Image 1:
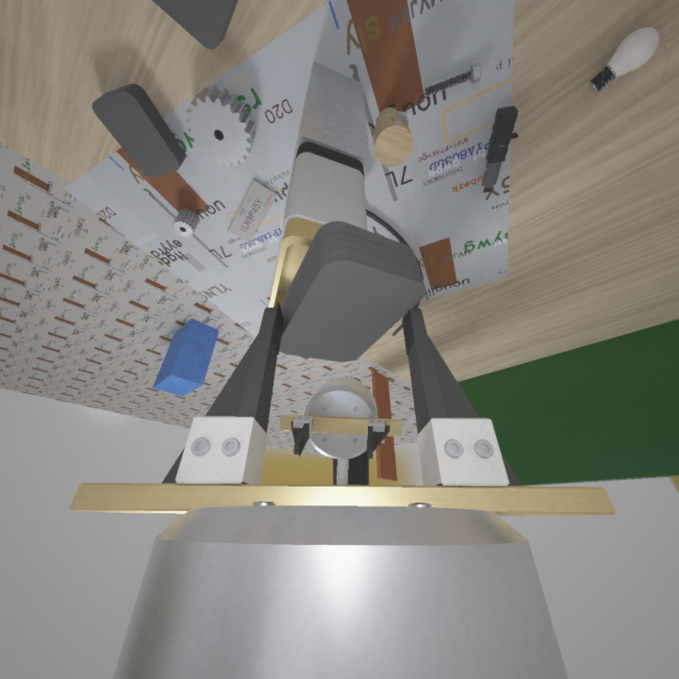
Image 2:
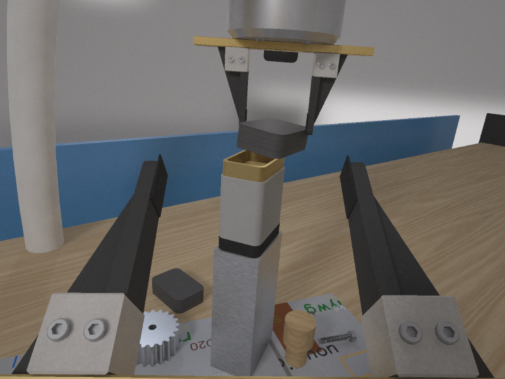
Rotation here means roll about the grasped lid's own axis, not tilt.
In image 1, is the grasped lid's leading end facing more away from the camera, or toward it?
away
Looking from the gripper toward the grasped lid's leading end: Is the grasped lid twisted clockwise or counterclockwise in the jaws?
clockwise
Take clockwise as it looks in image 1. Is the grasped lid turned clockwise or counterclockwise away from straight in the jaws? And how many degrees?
clockwise, 26°
